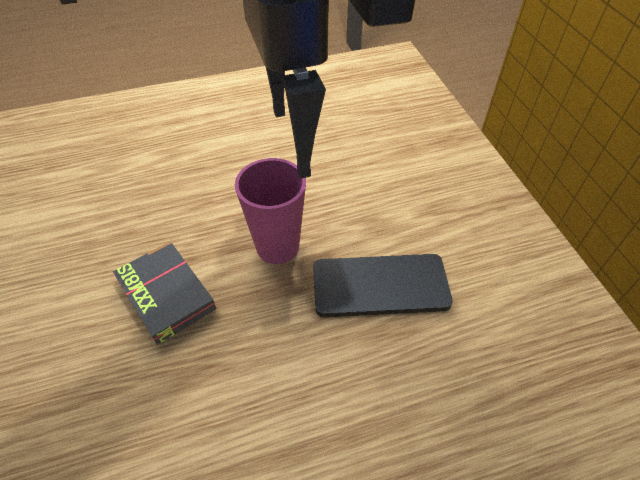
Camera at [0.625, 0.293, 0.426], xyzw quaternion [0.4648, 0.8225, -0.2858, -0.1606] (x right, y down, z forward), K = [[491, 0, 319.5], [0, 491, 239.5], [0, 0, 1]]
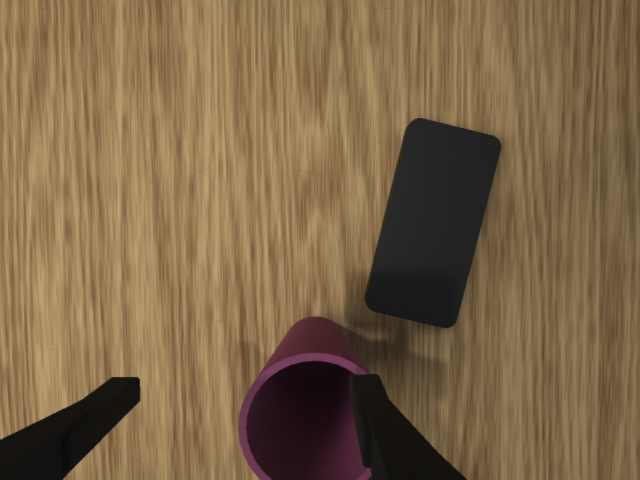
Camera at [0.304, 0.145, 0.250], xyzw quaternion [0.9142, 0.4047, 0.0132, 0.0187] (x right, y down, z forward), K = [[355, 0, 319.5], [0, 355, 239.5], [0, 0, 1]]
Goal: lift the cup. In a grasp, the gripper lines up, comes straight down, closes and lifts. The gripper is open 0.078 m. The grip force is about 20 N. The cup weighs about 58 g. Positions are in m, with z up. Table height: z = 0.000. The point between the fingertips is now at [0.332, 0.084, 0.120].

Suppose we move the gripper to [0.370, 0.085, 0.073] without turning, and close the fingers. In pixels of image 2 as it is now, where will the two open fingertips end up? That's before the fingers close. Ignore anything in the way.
[240, 398] and [393, 397]

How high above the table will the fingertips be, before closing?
0.073 m

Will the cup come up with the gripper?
Yes

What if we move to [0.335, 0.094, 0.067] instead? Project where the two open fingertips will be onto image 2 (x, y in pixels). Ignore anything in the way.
[209, 333] and [359, 332]

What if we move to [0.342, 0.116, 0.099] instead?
[236, 335] and [417, 333]

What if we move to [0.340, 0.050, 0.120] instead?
[91, 464] and [298, 462]

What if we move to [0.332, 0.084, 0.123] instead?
[136, 393] and [350, 390]

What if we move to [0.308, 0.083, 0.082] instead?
[144, 316] and [307, 315]

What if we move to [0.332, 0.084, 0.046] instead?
[203, 330] and [337, 328]

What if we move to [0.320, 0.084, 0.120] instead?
[118, 365] and [328, 363]
